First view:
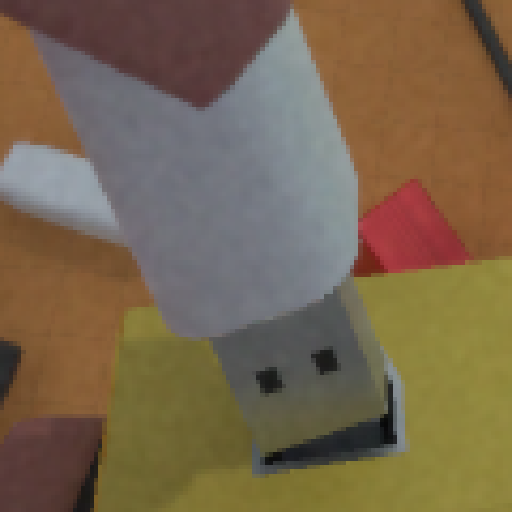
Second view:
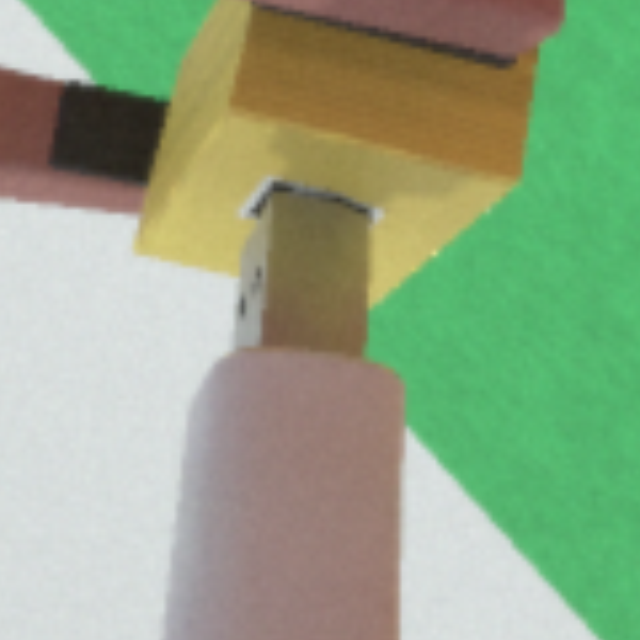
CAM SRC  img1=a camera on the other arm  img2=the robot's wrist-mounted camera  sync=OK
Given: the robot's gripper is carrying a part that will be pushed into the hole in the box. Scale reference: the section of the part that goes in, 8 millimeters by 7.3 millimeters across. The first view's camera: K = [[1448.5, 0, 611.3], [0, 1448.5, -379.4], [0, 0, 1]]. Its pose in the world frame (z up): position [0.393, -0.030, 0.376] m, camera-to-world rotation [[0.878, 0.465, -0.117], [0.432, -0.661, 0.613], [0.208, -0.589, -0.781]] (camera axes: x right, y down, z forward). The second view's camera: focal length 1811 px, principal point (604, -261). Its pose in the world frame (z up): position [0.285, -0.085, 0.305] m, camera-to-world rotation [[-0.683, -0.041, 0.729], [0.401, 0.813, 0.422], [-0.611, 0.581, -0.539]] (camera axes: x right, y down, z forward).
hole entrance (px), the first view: (329, 403)
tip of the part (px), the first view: (326, 390)
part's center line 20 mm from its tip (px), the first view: (224, 147)
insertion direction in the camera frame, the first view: [-0.02, 0.92, 0.38]
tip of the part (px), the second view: (309, 226)
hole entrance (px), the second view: (312, 210)
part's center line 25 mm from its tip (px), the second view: (281, 602)
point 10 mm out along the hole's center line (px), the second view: (281, 356)
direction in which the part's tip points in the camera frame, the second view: [-0.05, -0.70, 0.72]
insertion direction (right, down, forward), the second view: [0.11, -0.82, 0.56]
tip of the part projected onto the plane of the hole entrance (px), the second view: (312, 210)
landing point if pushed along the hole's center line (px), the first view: (327, 403)
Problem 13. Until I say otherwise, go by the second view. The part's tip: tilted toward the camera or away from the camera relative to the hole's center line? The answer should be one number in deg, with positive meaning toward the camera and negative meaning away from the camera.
-13
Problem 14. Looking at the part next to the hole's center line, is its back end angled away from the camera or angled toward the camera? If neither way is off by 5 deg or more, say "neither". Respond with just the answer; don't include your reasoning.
toward
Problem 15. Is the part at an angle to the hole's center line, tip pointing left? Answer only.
yes
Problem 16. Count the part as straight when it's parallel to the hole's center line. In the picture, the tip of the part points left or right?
left
